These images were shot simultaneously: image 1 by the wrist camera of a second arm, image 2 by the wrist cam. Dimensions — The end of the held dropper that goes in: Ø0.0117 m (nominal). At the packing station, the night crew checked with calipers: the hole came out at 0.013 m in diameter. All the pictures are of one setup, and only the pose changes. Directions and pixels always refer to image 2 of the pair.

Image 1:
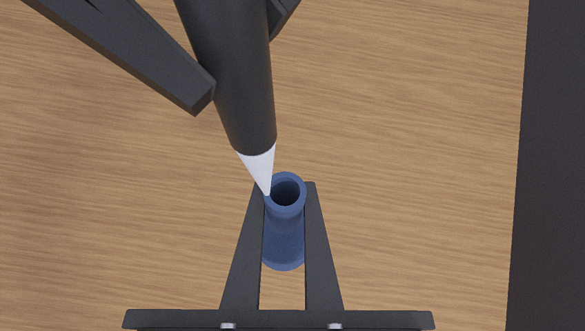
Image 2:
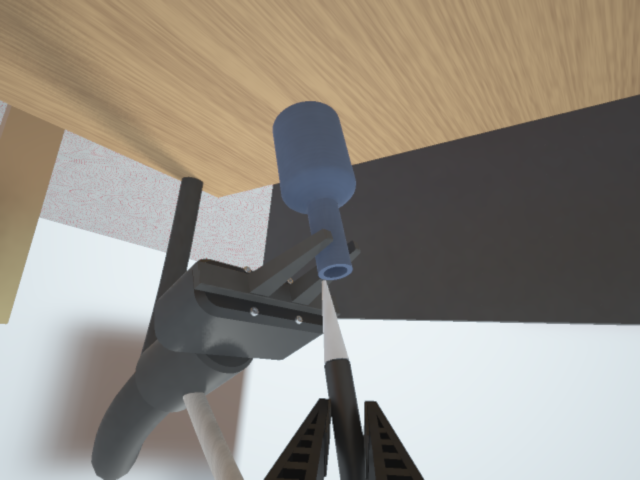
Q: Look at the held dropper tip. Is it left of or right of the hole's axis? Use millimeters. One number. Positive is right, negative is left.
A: -6.9
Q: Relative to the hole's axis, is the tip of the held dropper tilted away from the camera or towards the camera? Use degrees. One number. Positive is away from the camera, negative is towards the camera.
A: 1.4

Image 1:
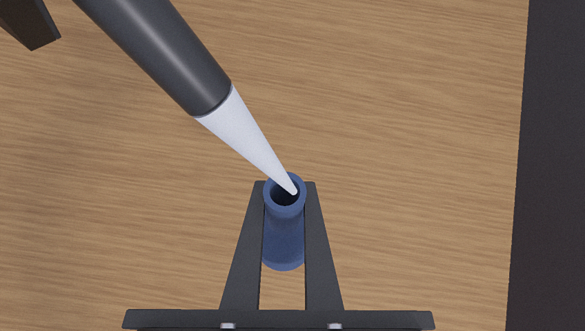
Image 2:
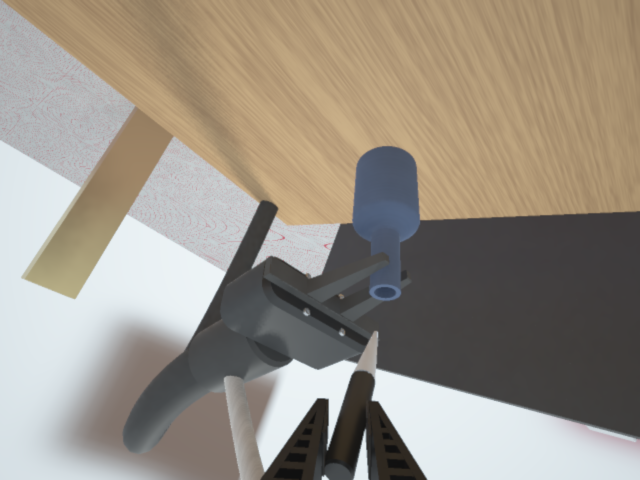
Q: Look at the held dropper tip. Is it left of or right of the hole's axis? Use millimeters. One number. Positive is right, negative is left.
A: -5.0
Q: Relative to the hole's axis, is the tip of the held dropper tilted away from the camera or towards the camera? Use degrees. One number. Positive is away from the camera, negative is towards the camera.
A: 31.4

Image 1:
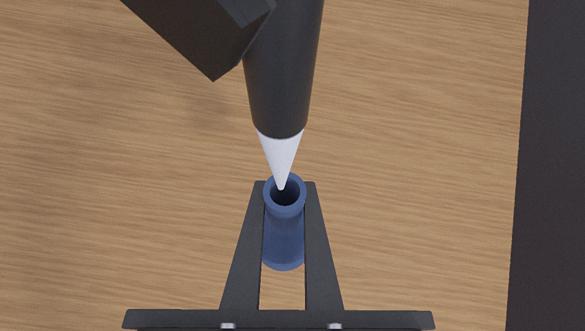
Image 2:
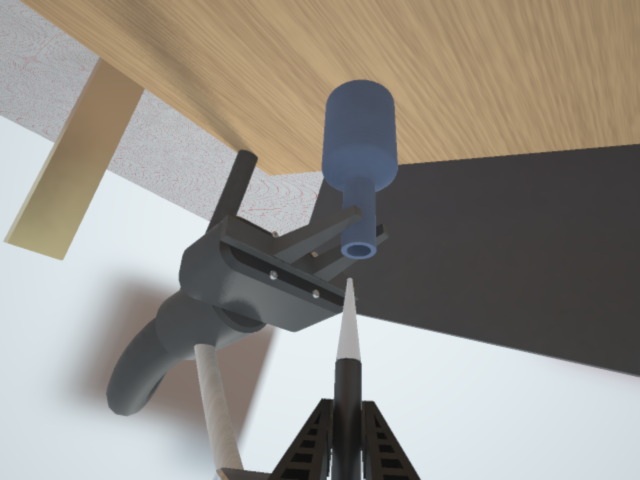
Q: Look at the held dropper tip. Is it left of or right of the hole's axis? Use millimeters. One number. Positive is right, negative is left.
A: -4.3
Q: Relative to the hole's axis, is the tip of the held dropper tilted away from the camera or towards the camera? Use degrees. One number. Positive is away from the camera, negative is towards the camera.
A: 0.0
